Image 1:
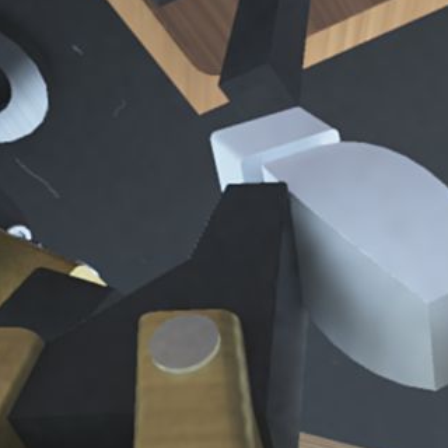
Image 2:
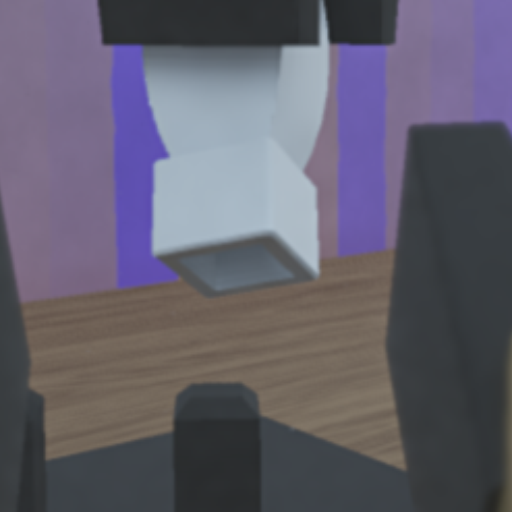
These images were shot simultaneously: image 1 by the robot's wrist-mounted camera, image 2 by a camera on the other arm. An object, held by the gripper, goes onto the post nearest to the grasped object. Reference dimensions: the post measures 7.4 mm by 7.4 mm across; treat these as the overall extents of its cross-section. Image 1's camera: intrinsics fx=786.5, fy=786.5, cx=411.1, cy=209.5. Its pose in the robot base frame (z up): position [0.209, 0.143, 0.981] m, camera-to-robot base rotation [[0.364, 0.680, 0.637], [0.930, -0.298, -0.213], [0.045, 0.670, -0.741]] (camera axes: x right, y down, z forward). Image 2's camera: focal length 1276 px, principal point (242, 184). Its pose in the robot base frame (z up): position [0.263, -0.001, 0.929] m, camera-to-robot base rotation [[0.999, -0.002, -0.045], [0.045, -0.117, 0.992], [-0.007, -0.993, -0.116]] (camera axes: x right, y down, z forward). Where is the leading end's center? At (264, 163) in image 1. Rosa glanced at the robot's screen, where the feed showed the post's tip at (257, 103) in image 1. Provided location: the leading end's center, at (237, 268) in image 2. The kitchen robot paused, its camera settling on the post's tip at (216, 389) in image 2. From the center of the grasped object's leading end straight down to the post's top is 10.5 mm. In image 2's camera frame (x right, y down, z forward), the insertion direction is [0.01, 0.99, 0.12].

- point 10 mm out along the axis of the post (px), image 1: (248, 152)
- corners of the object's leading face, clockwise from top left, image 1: (208, 132), (301, 104), (315, 190), (228, 221)
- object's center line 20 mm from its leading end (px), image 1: (347, 231)
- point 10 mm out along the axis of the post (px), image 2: (215, 276)
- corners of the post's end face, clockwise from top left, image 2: (192, 383), (241, 382), (242, 396), (190, 396)
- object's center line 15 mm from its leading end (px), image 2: (236, 118)
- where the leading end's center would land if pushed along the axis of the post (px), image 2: (238, 386)
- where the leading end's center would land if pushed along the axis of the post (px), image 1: (272, 111)
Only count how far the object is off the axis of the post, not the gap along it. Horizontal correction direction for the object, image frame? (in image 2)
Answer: left
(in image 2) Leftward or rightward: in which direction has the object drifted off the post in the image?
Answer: Rightward
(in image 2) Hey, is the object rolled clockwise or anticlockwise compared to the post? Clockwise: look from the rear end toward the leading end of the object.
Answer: clockwise
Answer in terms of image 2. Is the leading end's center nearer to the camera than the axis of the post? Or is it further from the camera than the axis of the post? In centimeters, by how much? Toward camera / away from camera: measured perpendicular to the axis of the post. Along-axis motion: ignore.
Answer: 0.10 cm further
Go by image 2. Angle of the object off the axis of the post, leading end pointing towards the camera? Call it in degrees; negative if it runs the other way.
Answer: 34
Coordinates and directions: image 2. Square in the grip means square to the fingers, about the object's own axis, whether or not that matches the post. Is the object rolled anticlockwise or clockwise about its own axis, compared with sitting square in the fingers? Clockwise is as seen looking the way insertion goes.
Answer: anticlockwise
